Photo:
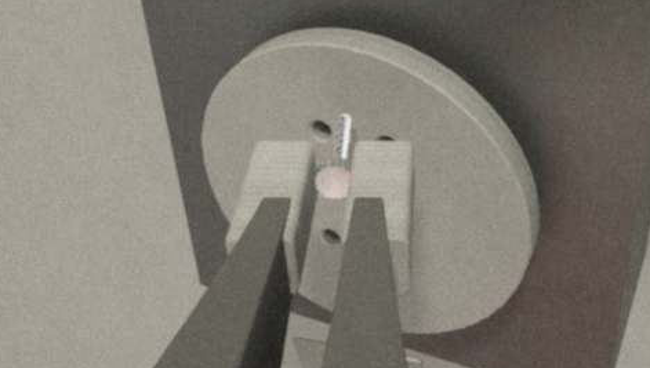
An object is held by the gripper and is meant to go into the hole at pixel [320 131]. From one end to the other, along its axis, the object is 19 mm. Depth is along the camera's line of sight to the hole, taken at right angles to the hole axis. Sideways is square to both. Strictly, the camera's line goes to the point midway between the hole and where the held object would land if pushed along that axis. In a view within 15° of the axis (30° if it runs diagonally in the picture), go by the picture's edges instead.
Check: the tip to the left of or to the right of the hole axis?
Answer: Right
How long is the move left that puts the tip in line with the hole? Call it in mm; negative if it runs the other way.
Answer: 2.4
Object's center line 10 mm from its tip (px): x=340, y=150
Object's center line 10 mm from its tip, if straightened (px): x=322, y=149
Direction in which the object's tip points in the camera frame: [0.02, -0.54, 0.84]
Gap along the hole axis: 2.7 mm
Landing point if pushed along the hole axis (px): x=352, y=112
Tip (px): x=346, y=119
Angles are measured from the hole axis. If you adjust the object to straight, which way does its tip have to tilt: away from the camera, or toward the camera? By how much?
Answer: Toward the camera, 13 degrees
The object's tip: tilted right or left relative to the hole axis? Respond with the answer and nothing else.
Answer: Left
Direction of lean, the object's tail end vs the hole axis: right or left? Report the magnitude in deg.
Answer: 16° right
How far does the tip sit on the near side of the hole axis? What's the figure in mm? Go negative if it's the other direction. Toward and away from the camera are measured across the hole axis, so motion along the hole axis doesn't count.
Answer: 9.7
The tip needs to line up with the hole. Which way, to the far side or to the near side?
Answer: Far side
